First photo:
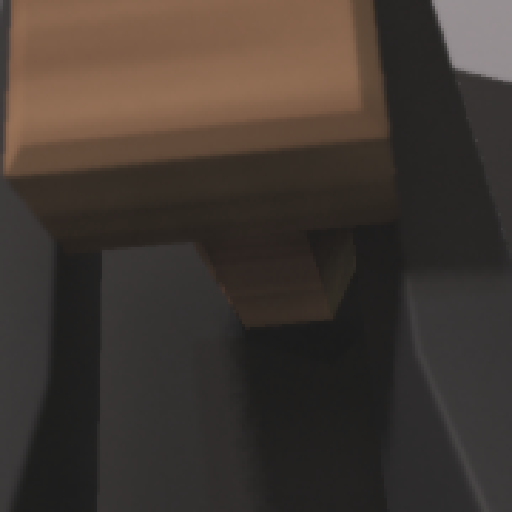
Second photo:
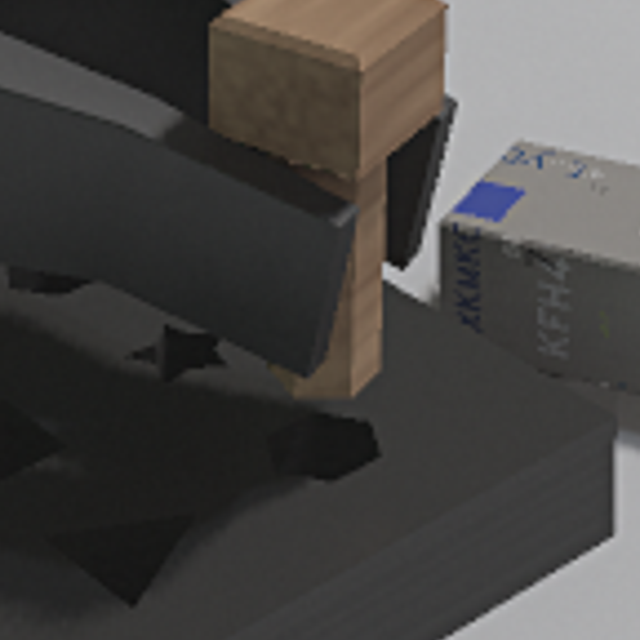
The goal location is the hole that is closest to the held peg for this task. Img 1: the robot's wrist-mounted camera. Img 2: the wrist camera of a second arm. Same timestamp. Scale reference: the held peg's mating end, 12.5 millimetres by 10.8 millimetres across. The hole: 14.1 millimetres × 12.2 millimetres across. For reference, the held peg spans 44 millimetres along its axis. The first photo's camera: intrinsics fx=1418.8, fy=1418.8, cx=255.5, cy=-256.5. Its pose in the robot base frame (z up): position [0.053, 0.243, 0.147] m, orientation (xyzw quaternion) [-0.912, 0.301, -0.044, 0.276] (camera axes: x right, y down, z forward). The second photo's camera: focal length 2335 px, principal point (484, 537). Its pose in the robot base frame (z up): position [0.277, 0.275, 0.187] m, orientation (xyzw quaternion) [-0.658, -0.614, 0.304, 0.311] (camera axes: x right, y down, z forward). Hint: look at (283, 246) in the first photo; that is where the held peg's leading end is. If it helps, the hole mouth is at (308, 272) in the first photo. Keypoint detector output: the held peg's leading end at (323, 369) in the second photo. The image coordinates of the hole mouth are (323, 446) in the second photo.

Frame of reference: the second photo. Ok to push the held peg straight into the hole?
Not yet. Swing the held peg's back end 4 degrees to the left, pivoting on its tip. Roll it 20 degrees clockwise, as seen from its back end. Shift the held peg 0.7 mm to the left and 1.2 mm toward the viewer. Then push it straight in.
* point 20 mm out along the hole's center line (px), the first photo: (292, 207)
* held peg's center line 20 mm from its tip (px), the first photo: (248, 149)
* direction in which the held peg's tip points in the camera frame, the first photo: [0.12, 0.58, 0.80]
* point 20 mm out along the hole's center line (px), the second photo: (311, 297)
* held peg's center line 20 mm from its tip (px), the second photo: (326, 214)
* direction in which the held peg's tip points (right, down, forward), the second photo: [-0.06, 0.78, 0.62]
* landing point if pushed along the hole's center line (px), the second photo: (328, 440)
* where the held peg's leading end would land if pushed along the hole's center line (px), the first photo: (291, 274)
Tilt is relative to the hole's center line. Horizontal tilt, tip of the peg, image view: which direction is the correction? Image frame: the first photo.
Left
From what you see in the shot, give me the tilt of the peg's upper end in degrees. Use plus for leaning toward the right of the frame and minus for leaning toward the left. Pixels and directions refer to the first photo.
-2°
